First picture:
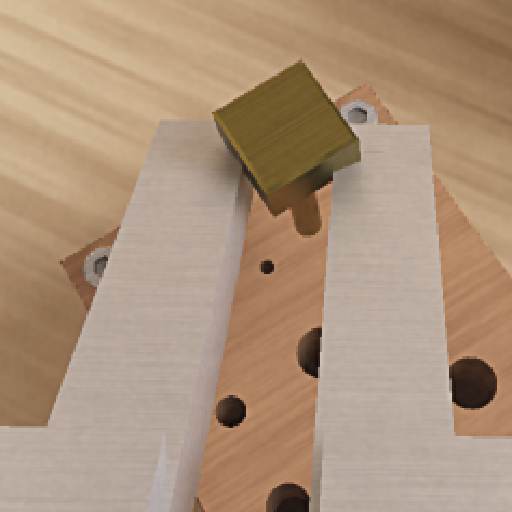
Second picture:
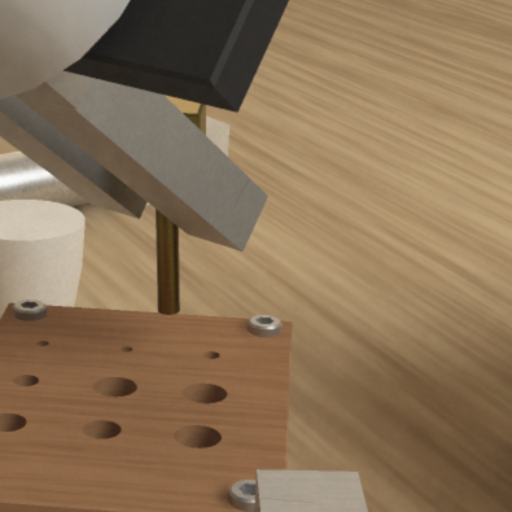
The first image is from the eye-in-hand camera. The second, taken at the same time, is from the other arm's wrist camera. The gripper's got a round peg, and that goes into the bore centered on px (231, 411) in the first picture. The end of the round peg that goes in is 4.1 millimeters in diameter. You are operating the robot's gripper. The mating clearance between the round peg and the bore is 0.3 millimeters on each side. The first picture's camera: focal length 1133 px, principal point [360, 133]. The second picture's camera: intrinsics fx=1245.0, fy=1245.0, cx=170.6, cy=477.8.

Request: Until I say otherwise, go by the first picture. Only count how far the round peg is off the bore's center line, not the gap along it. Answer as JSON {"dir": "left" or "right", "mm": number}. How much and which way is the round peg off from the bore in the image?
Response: {"dir": "right", "mm": 18}

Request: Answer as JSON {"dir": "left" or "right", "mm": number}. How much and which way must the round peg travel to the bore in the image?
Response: {"dir": "left", "mm": 18}

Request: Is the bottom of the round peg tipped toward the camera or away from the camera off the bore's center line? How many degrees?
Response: Away, 1°

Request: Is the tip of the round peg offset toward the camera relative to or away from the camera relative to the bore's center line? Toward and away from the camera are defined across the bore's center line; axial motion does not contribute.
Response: Away

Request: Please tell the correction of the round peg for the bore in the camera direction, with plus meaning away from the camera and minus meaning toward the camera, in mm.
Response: -22 mm

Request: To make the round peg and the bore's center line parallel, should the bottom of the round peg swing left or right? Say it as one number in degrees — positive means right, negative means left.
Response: -3
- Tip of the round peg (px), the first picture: [308, 223]
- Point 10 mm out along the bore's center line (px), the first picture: [223, 397]
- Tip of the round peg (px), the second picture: [168, 310]
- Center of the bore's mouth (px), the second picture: [26, 380]
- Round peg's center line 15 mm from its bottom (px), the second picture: [167, 232]
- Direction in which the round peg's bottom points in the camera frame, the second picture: [0.02, 0.86, 0.51]
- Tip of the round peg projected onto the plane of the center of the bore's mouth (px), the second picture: [167, 352]
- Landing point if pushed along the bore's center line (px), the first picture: [310, 242]
